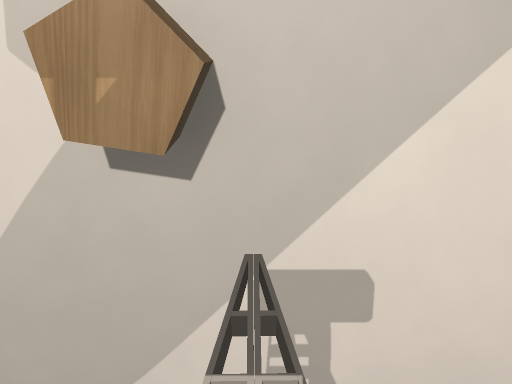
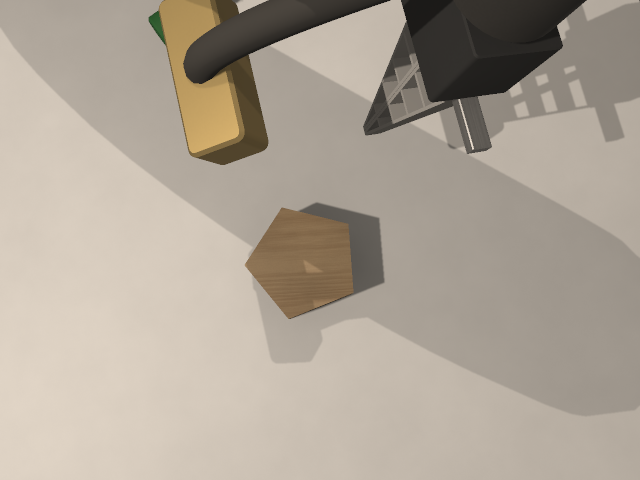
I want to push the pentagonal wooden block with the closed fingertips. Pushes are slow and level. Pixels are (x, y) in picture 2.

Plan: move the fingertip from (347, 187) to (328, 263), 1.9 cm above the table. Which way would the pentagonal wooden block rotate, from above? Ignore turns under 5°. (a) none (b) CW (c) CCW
b
